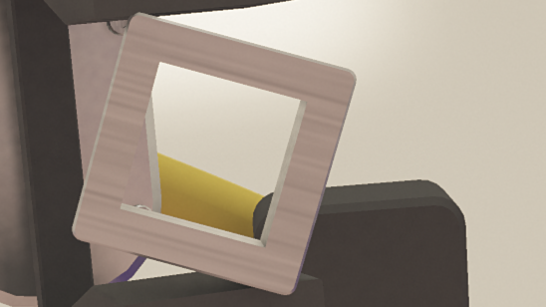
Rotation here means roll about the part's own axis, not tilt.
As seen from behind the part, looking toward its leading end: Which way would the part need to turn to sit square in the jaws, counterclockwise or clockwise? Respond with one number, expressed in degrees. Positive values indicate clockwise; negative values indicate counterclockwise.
21

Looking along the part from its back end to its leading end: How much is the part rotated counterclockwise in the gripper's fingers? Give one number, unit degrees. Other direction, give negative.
21

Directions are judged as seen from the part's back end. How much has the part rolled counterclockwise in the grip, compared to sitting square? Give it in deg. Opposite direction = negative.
21

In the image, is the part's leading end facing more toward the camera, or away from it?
Toward
